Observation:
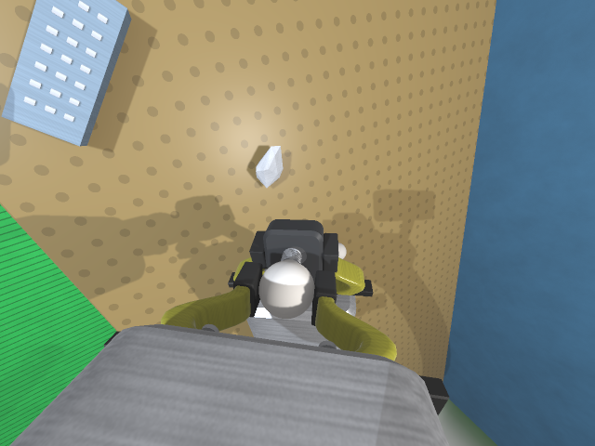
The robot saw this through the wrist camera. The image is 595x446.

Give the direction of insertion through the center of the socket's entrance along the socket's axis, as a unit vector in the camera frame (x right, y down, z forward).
[0.12, -0.45, 0.88]
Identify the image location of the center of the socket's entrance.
x=296, y=255
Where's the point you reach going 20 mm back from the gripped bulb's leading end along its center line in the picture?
x=288, y=277
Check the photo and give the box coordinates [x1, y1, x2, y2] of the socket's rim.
[285, 246, 306, 264]
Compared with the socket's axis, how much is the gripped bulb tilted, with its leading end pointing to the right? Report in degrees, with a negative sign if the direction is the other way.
-3
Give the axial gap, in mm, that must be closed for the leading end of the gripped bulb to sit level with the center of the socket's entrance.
0.4 mm
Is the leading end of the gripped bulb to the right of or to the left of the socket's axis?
Left
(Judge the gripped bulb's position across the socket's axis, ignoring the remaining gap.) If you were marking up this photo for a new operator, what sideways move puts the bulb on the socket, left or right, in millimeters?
Right, 2.3 mm
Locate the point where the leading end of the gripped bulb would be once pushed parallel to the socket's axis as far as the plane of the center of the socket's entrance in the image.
x=292, y=255
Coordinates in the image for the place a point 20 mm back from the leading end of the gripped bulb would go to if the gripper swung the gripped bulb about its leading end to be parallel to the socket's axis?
x=286, y=277
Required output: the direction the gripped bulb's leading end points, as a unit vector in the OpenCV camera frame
[0.07, -0.46, 0.89]
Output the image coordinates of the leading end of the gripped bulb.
x=292, y=255
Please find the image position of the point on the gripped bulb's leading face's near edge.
x=293, y=247
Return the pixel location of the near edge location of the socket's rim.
x=298, y=246
